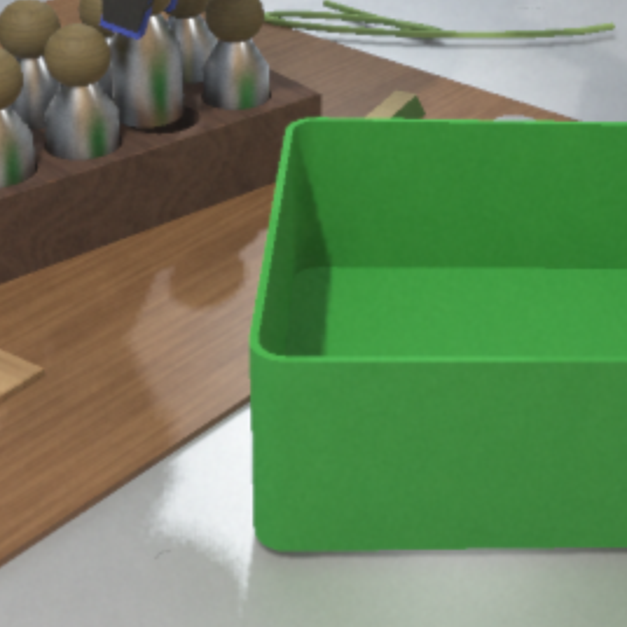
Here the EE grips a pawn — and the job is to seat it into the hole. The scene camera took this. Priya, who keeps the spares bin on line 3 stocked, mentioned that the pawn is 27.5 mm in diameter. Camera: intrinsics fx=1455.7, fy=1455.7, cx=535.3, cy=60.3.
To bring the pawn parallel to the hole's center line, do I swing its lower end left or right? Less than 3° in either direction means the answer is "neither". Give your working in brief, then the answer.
Lower end at (149, 112)
30 mm back along its center line: (144, 45)
If it were straight, that would be at (146, 44)
The difference has a component of 1.1 px left
At about 2.6 px/mm, that's 1.1 / 2.6 = 0.4 mm
Its back end leans asin(0.4 / 30) = 1° that way, so its lower end points right
Answer: neither
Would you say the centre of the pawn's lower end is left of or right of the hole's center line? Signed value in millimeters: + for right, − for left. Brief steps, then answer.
Lower end at (149, 112), hole at (163, 118)
Gap along the axis ≈ 4.3 mm
Pushed straight in, it lands at (149, 122)
Its miss has a component of 13.7 px left
Scale that way ≈ 2.53 px/mm
Offset = 13.7 / 2.53 = 5.4 mm
Answer: -5.4
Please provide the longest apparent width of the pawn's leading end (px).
67
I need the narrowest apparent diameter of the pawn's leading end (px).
29
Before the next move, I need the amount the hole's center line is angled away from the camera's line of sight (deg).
66
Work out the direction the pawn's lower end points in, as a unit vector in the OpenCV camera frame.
[-0.05, 0.90, 0.42]
